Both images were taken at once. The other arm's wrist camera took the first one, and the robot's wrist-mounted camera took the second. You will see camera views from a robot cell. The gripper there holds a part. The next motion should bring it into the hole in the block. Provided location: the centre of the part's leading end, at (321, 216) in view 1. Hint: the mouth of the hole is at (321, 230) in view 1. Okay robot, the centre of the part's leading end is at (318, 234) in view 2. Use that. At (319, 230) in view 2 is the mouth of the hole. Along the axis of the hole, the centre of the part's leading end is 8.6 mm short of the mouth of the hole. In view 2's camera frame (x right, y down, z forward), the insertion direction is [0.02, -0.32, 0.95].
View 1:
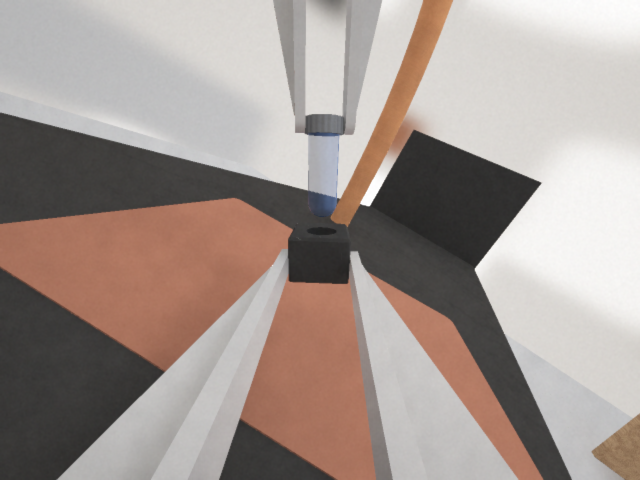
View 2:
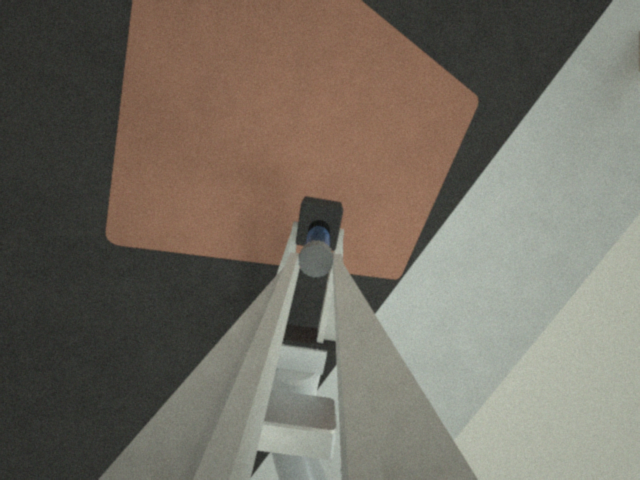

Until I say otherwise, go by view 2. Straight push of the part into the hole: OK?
Yes. It's lined up and straight, so guide it straight in.

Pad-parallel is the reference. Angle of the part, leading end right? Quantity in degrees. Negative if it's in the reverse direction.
0

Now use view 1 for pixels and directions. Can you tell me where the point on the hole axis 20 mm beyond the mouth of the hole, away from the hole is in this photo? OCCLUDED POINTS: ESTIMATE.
(322, 196)

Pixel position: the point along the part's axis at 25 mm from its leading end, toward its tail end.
(323, 171)

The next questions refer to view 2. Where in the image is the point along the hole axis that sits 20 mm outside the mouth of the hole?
(318, 238)

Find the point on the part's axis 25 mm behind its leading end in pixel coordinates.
(317, 245)

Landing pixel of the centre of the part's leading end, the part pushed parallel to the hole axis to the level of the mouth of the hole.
(319, 230)

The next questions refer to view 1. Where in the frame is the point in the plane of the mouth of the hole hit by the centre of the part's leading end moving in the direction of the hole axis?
(321, 231)
